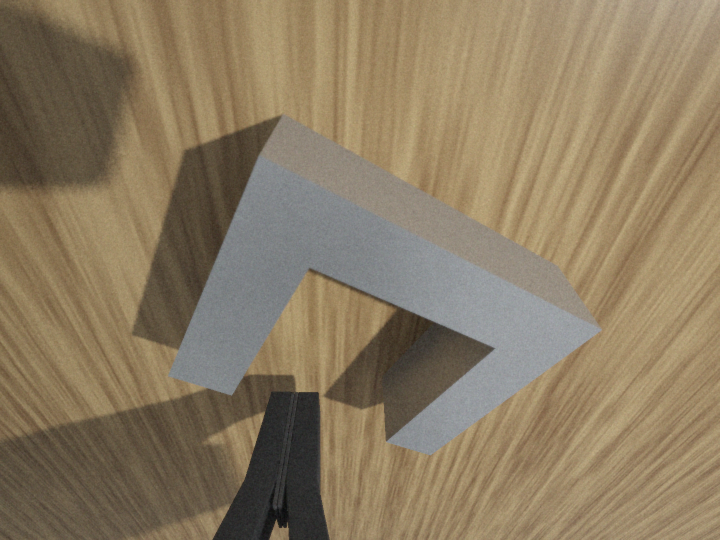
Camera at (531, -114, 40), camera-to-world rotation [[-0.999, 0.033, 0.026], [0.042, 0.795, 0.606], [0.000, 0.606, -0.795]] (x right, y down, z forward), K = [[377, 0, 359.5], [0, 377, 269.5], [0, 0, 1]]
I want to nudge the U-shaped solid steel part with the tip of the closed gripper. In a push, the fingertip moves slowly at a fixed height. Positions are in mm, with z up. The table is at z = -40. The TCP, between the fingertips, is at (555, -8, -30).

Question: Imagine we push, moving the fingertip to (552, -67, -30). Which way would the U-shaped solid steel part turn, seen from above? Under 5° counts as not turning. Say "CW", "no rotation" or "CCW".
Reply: CW
